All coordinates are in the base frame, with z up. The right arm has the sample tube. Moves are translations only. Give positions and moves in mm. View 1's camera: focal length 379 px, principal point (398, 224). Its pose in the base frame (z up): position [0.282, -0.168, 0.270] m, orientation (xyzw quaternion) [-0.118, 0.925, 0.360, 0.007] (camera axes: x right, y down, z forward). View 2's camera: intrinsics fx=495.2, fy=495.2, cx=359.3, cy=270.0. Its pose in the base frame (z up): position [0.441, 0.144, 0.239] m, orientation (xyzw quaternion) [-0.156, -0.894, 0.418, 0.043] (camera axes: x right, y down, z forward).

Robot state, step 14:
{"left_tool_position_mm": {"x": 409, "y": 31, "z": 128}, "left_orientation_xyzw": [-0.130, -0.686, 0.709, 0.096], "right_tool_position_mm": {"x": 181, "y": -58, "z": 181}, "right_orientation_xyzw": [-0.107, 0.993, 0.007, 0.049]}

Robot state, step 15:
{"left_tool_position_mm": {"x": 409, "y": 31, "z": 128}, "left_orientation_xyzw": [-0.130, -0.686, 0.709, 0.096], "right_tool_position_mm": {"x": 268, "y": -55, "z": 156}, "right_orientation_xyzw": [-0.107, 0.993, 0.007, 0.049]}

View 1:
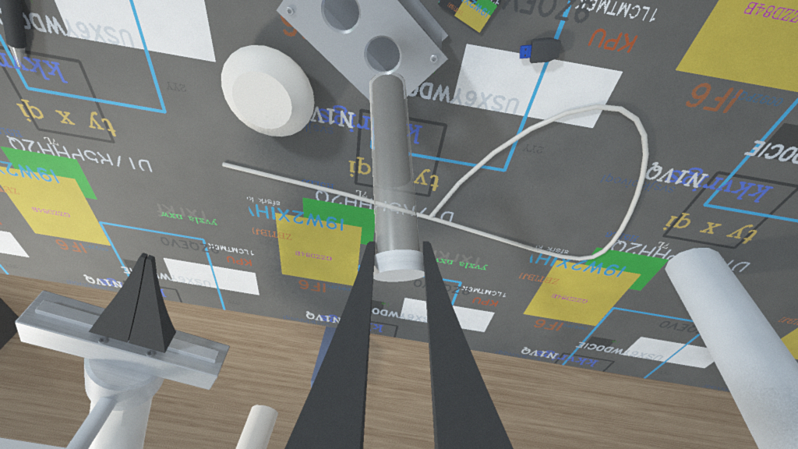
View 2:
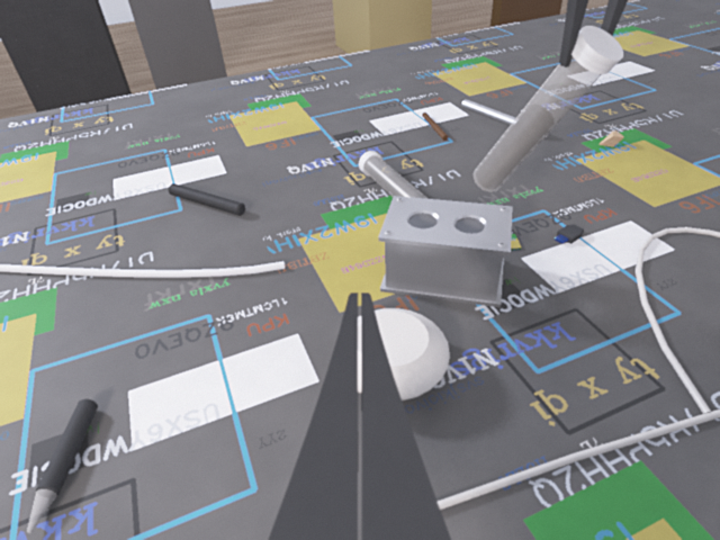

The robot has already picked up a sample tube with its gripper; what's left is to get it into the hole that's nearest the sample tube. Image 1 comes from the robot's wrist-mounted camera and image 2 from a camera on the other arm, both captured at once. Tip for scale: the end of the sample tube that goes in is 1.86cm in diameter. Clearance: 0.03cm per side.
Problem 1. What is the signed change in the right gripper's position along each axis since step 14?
{"x": 87, "y": 3, "z": -25}
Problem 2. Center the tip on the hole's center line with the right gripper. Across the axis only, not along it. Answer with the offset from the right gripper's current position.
{"x": 7, "y": -2, "z": 0}
